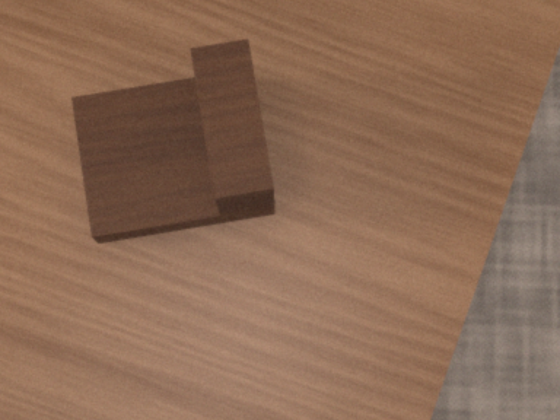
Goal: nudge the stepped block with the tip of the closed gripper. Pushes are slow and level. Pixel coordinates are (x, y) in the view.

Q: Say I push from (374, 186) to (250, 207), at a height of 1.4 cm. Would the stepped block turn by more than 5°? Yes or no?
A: Yes
